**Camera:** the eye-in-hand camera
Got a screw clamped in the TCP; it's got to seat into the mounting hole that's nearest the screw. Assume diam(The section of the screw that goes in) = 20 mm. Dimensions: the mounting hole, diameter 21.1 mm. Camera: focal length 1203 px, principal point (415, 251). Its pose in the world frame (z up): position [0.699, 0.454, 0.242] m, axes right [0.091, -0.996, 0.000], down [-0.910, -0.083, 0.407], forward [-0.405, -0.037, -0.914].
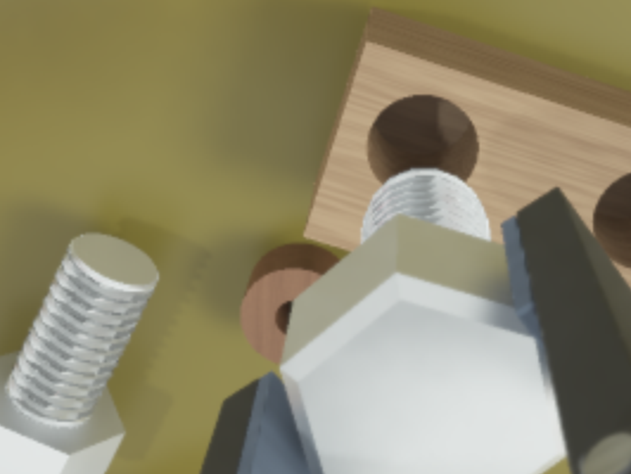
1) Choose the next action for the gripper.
It's lined up and straight, so push it straight in.
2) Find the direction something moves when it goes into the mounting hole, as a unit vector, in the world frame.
[0.00, 0.00, -1.00]
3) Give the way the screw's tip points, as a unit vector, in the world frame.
[0.00, 0.00, -1.00]
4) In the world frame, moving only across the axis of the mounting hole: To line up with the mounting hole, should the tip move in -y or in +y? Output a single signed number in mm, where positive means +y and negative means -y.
0
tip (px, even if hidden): (425, 225)
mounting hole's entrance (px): (422, 148)
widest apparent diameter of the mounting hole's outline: 112 px
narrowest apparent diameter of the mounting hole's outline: 106 px
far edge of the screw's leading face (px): (426, 276)
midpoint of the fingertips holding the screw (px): (430, 356)
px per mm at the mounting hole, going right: 5.3
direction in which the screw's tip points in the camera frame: [0.00, -0.41, 0.91]
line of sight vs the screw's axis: 23°
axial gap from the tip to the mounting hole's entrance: 37 mm
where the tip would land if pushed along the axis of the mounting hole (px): (423, 147)
